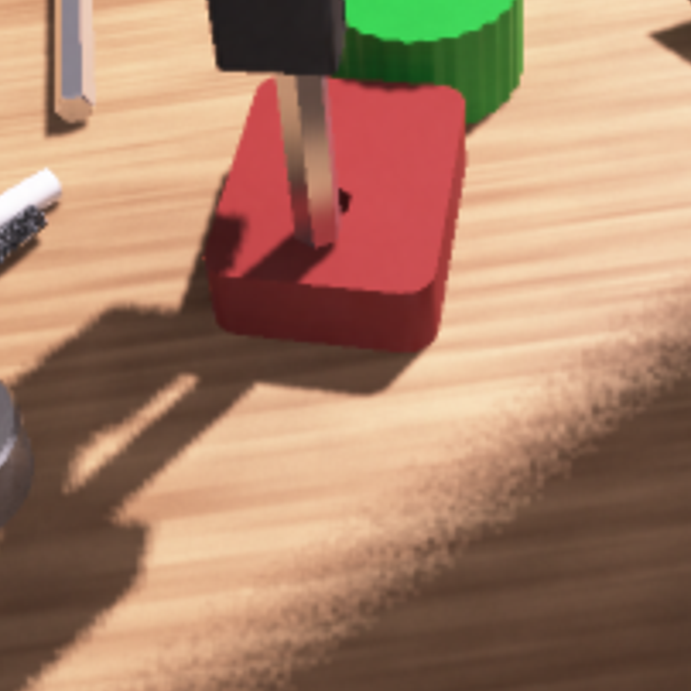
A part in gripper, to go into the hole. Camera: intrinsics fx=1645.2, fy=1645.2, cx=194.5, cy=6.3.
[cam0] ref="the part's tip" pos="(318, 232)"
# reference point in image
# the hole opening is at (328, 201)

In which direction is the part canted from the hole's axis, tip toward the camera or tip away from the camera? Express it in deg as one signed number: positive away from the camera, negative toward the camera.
0
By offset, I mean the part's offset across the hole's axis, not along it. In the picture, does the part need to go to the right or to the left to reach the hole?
It needs to go to the right.
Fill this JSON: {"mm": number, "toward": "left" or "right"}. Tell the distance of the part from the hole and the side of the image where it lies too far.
{"mm": 2, "toward": "left"}
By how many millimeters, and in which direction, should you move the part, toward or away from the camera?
9 mm away from the camera
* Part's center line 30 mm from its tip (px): (305, 113)
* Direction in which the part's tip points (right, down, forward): [0.12, 0.78, 0.61]
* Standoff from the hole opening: 1 mm
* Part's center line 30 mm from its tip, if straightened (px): (305, 112)
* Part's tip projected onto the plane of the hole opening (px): (318, 236)
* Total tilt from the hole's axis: 0 degrees
